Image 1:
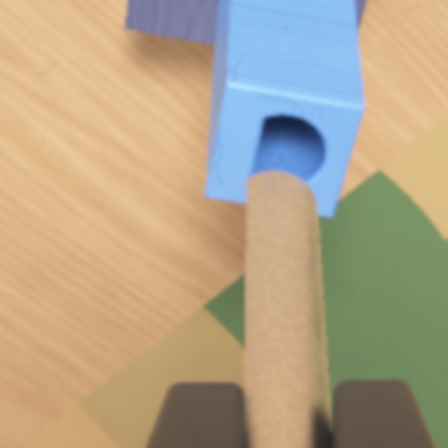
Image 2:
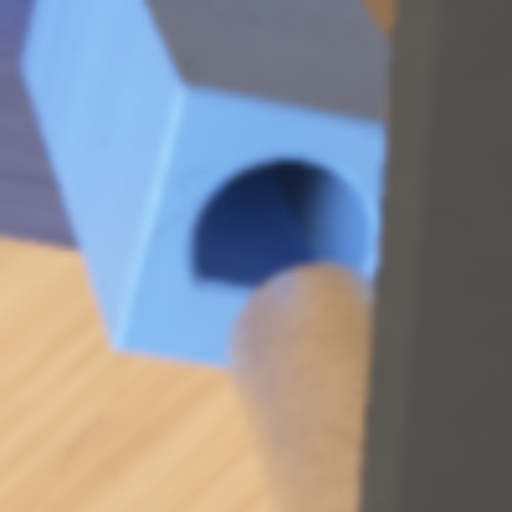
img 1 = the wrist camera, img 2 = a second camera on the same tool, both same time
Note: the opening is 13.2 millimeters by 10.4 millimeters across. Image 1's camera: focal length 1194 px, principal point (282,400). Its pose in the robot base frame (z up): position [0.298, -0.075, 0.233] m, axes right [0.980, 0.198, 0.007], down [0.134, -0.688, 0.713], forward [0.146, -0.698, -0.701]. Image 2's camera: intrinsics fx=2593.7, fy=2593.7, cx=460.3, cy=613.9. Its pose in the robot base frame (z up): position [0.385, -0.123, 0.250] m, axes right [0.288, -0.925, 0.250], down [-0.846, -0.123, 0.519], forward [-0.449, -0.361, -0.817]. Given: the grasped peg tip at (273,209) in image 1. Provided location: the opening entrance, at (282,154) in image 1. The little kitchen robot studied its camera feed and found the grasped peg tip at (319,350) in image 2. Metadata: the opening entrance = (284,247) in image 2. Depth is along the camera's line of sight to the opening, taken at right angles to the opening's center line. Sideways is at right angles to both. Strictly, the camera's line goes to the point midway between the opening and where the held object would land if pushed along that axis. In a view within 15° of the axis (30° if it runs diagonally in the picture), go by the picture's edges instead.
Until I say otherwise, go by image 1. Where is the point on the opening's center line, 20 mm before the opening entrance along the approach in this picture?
(283,236)
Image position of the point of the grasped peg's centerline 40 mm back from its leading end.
(276,401)
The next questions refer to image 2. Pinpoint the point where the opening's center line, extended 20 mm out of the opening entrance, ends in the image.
(343,369)
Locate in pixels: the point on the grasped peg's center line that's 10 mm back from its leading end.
(345,416)
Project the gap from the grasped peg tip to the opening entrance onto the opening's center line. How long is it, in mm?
14.2 mm
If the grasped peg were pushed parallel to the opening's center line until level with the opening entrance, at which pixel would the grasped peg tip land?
(279,265)
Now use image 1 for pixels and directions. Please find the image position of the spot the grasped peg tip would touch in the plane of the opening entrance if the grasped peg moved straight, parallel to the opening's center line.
(273,152)
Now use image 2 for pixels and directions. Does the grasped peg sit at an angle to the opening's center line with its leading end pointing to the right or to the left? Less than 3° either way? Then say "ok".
ok
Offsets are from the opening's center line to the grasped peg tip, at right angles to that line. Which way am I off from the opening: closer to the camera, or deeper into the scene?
Deeper into the scene.
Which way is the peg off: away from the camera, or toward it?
away
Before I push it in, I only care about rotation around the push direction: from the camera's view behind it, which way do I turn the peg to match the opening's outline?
Clockwise
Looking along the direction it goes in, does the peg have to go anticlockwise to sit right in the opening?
No
